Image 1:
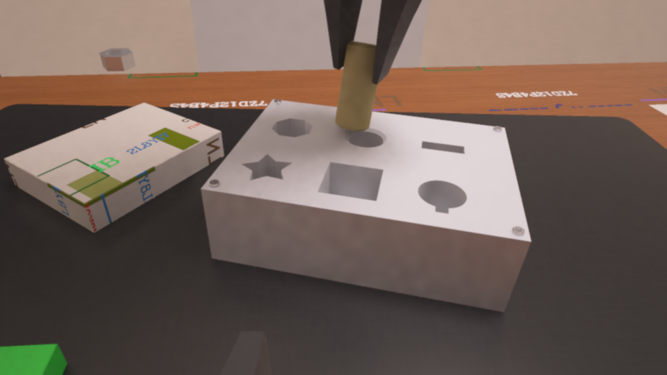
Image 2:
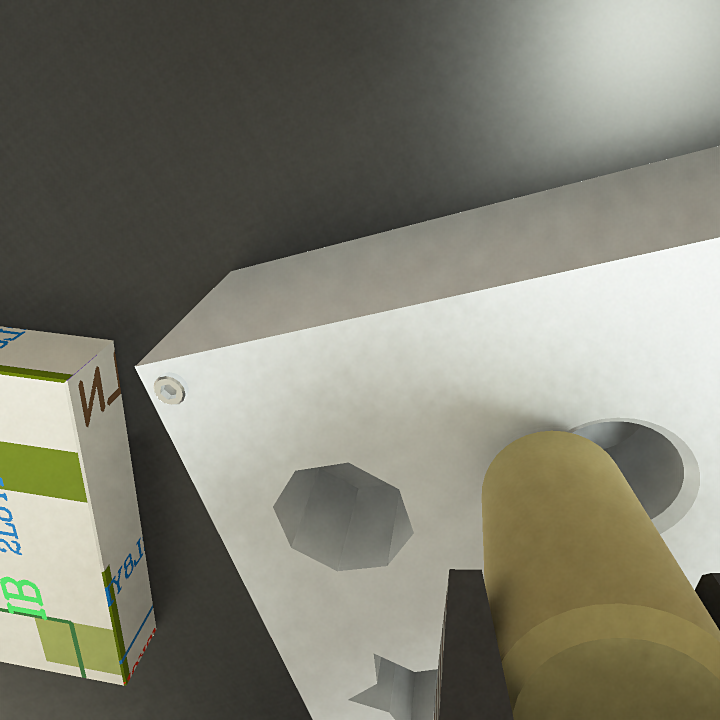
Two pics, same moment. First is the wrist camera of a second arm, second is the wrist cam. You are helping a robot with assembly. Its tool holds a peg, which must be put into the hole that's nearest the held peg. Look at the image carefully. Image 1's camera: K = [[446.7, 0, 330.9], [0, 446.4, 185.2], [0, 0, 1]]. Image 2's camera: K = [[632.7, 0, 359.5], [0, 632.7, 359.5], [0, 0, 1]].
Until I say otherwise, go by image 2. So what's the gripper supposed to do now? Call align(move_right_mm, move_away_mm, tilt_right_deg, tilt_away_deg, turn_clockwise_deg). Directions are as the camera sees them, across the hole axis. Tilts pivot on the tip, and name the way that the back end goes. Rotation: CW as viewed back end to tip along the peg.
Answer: align(10.4, 3.7, -4, 16, 0)
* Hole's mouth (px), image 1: (365,137)
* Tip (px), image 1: (351,127)
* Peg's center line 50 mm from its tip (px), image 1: (364,51)
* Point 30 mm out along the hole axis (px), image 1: (369,95)
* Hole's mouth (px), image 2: (613,485)
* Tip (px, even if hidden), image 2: (550,492)
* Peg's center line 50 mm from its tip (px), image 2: (613,699)
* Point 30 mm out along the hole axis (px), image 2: (655,626)
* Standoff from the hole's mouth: 4.1 mm
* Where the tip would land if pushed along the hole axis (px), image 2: (548,477)
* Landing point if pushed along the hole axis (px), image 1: (351,132)
